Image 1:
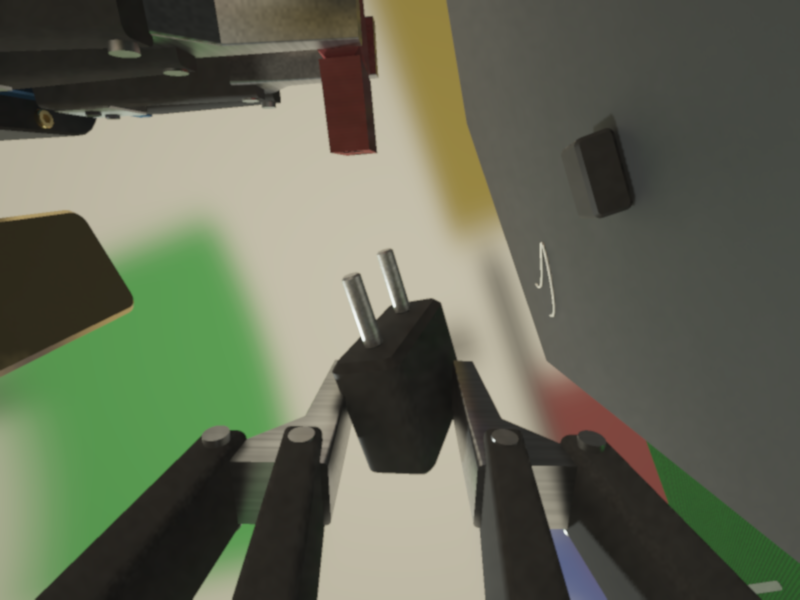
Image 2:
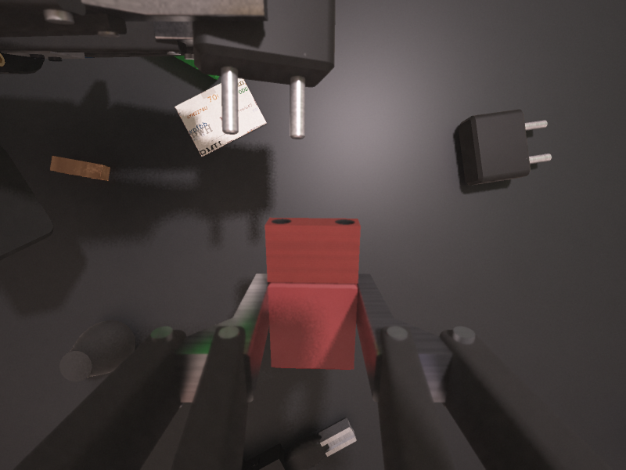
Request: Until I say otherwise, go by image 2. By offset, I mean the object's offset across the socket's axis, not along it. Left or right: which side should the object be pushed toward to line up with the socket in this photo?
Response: right

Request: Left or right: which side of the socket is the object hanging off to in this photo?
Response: left

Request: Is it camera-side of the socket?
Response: No.

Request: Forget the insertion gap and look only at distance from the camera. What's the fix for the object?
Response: Move it toward the camera.

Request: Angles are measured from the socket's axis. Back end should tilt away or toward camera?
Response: toward

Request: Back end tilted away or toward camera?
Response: away
